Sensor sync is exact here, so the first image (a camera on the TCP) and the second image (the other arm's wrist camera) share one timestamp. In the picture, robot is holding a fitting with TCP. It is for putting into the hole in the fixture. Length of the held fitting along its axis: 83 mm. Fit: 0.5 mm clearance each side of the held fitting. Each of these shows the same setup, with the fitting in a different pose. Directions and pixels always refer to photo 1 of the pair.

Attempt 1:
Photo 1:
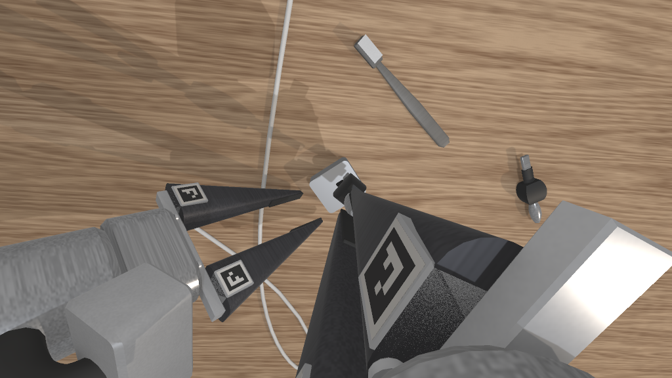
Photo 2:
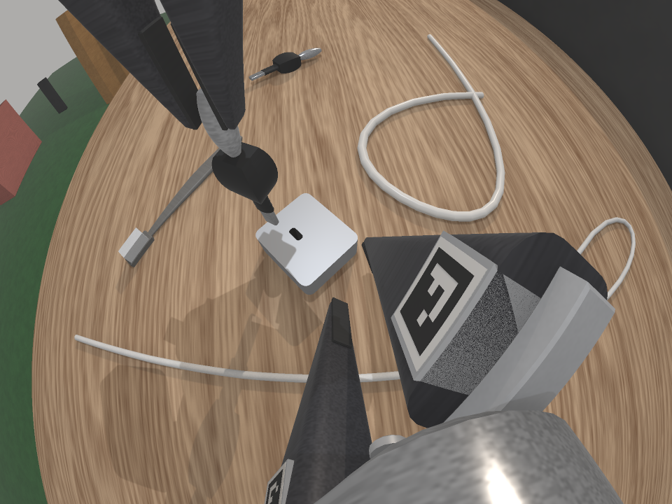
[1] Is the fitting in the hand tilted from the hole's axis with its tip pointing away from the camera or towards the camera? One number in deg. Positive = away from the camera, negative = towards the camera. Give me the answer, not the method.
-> 2.9

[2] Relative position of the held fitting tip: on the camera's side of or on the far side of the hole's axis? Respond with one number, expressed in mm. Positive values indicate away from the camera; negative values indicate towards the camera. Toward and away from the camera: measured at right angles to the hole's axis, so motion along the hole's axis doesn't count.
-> -8.8
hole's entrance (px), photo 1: [340, 183]
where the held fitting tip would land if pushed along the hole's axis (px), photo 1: [345, 173]
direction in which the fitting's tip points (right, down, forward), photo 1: [-0.02, -0.29, 0.96]

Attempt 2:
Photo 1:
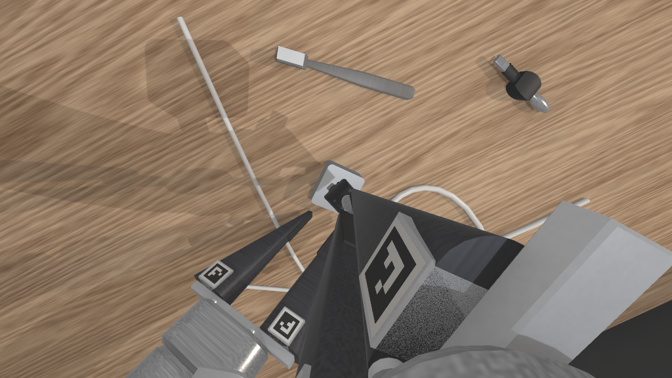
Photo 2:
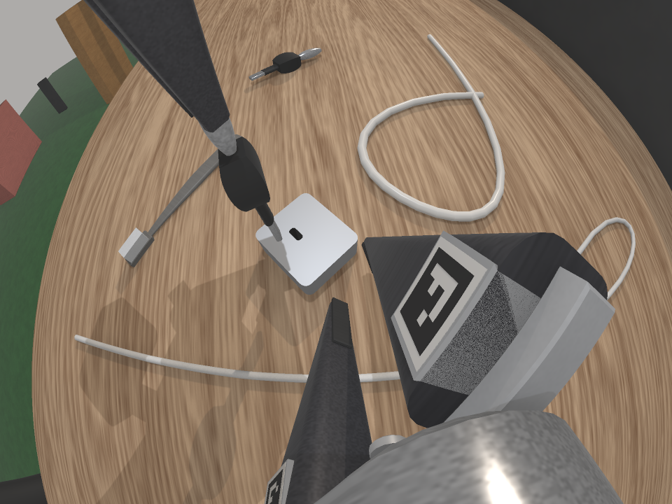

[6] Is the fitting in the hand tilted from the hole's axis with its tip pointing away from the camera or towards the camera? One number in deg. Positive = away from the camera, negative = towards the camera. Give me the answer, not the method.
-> 8.5

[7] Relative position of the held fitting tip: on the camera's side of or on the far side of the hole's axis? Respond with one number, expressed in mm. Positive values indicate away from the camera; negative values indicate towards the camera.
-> -6.7
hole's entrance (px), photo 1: [337, 186]
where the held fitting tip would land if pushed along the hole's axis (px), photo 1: [328, 182]
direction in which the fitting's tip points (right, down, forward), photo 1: [-0.22, -0.16, 0.96]

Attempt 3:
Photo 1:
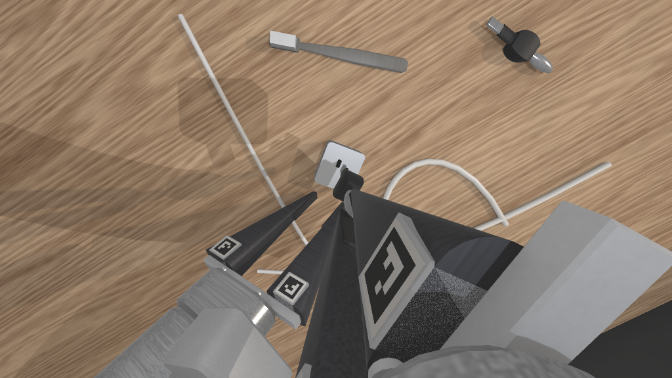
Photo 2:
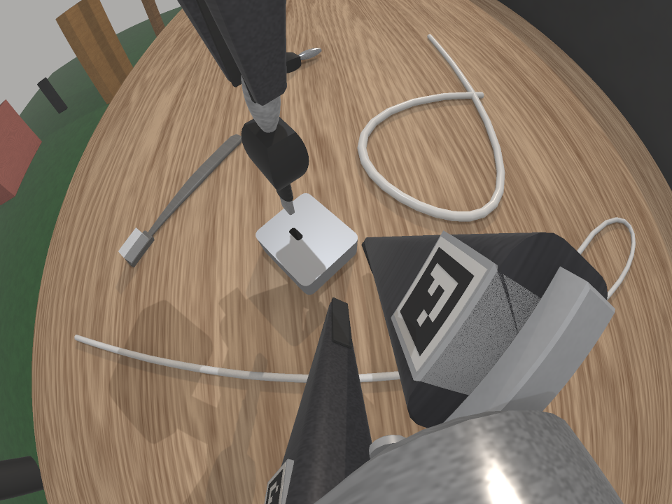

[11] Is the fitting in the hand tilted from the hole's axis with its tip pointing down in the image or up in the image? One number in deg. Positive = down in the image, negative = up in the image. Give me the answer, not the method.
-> -4.4

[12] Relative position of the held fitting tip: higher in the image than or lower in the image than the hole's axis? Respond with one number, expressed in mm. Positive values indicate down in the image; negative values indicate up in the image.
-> -1.1
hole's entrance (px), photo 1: [338, 163]
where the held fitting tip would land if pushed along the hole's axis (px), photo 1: [340, 162]
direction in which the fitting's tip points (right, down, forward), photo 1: [-0.06, -0.39, 0.92]
